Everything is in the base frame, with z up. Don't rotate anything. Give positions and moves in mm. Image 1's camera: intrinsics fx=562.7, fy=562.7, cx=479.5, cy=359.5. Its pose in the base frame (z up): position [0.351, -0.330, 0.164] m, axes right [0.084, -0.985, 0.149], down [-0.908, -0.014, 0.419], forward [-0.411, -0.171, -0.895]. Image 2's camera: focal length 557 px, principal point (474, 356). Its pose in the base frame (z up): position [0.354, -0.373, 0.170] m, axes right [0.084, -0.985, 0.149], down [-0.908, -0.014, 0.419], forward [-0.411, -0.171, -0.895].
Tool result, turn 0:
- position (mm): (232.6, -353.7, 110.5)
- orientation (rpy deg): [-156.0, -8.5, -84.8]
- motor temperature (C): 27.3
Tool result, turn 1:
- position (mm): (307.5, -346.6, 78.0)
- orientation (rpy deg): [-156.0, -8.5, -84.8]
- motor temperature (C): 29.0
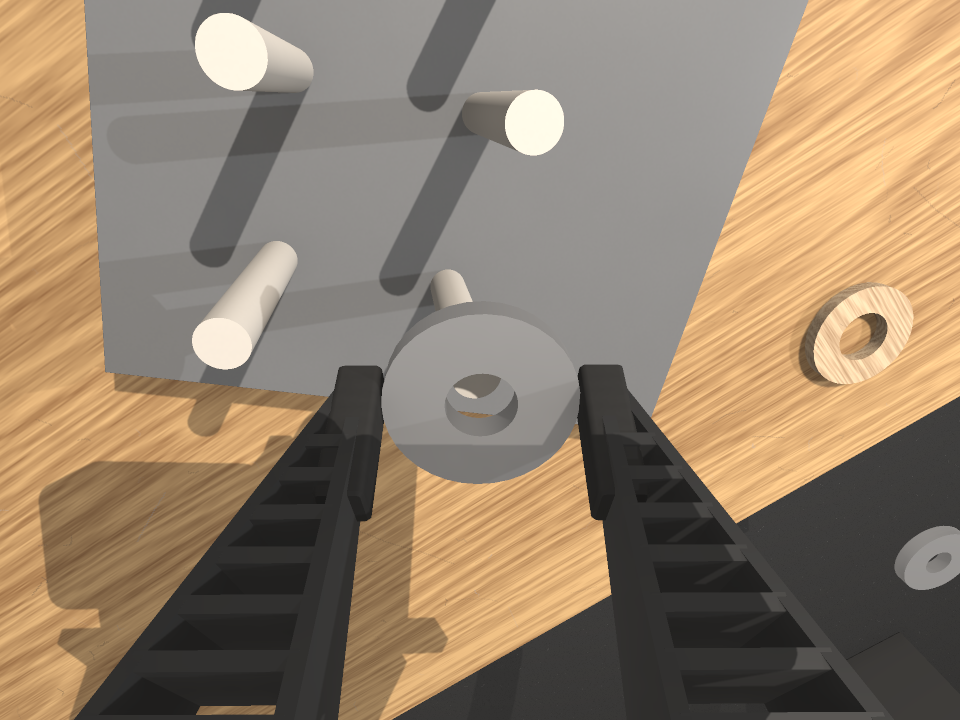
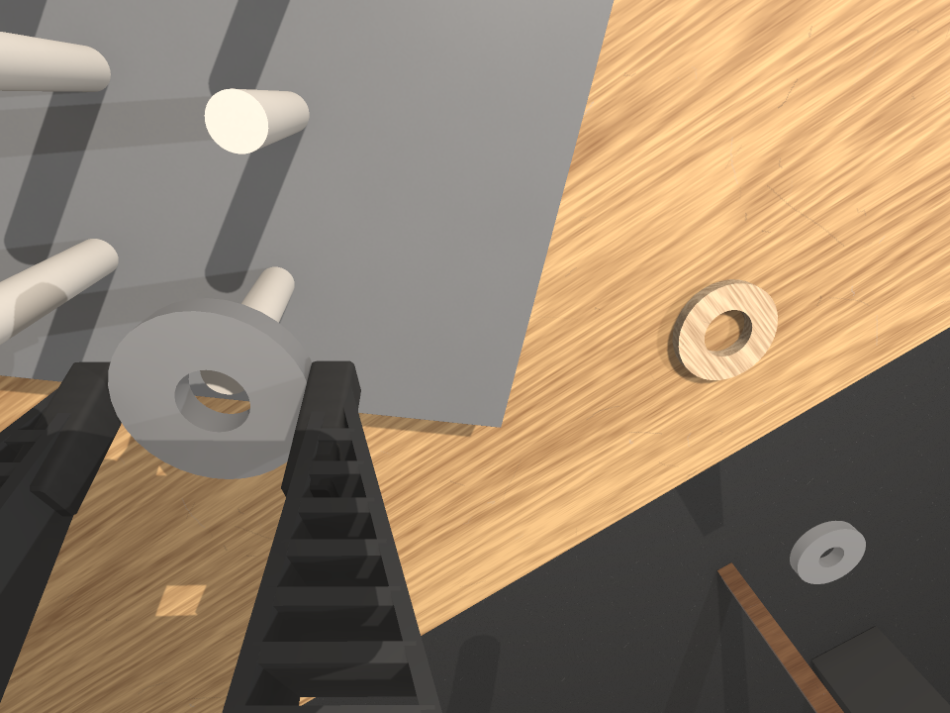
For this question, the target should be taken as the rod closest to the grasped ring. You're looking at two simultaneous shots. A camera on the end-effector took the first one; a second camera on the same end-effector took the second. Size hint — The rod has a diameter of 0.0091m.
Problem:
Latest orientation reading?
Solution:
[-156.0, -8.5, -84.8]
